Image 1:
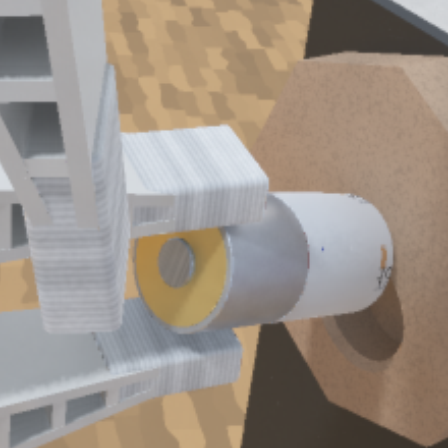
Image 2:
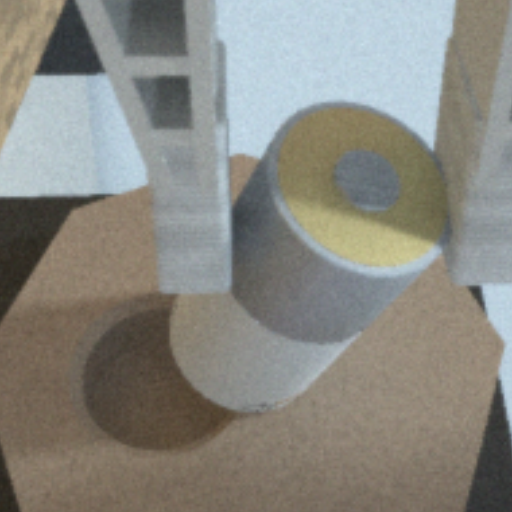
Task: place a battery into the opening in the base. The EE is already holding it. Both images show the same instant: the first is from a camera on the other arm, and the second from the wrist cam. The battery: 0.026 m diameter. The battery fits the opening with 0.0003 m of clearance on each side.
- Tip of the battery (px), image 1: (344, 252)
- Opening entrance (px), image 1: (357, 306)
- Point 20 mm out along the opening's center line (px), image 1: (286, 331)
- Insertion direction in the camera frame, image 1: [0.81, -0.21, 0.55]
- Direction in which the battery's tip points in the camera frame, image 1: [0.65, 0.01, 0.76]
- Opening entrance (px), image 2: (161, 369)
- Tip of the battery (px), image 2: (245, 336)
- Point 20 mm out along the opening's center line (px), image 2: (150, 304)
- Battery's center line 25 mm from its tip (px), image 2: (297, 270)
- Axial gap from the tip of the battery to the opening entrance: 0.43 cm
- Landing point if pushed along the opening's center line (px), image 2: (245, 349)
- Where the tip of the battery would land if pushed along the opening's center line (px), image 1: (359, 248)
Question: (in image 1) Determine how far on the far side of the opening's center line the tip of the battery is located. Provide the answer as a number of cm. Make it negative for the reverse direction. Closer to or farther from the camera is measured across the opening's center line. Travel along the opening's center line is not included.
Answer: -0.78
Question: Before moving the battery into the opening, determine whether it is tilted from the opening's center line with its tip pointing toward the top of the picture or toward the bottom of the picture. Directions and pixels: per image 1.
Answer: Down
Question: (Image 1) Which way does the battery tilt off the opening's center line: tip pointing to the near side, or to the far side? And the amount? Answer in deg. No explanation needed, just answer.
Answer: Far side, 18°
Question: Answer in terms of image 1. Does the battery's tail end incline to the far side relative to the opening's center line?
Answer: No
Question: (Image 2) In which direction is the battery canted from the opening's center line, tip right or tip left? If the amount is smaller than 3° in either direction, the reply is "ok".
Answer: Left
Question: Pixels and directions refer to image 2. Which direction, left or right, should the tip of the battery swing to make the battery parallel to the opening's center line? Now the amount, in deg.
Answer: Right, 18°
